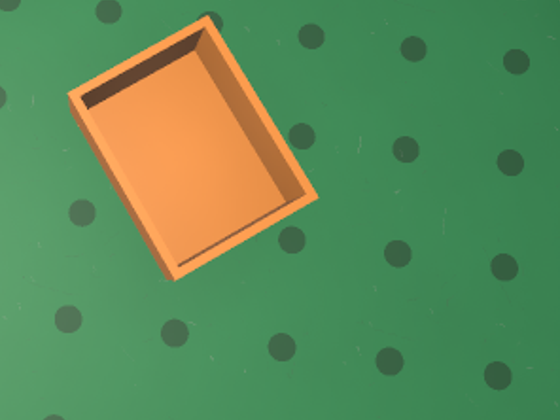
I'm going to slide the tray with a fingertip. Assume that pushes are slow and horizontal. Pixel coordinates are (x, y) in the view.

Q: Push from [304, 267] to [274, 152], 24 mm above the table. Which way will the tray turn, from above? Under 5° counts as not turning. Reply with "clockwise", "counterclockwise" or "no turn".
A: counterclockwise
